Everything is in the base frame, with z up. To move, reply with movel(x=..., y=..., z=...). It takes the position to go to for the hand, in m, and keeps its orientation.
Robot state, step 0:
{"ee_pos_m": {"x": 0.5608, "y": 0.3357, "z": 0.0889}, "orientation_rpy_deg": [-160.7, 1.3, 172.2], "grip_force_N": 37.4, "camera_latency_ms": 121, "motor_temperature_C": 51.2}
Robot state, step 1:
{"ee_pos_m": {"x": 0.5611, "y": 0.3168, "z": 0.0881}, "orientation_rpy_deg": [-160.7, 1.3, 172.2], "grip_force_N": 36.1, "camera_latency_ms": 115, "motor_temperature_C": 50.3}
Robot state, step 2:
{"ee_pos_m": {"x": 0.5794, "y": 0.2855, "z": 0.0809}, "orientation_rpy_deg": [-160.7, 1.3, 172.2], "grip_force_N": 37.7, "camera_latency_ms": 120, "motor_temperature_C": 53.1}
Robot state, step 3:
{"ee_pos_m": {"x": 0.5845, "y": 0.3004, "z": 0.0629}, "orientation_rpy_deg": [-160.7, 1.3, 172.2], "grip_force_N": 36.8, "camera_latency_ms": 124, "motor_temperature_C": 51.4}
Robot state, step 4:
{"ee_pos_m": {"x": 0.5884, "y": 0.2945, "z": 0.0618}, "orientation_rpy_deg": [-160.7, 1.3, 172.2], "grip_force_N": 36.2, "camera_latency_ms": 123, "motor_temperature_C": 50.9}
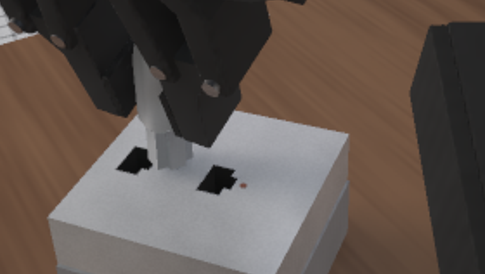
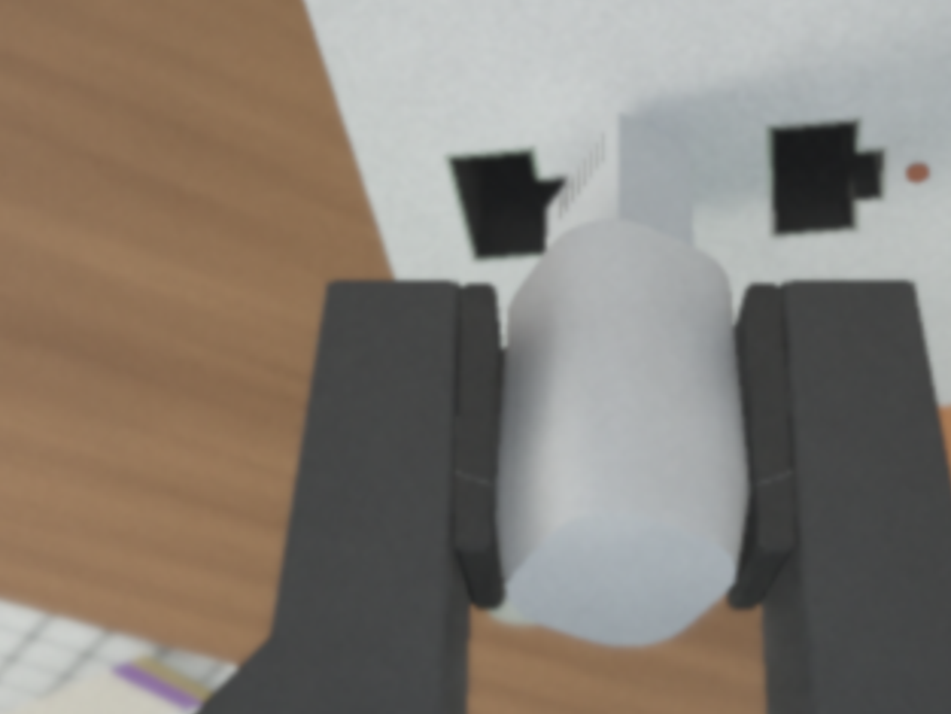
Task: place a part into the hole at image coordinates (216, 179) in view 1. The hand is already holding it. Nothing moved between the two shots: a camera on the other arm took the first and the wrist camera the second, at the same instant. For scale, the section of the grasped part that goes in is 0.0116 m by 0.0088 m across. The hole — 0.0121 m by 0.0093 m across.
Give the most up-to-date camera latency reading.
123 ms
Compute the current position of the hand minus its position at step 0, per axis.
{"x": 0.0276, "y": -0.0412, "z": -0.0271}
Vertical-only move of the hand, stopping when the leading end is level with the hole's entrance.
movel(x=0.5884, y=0.2945, z=0.0609)
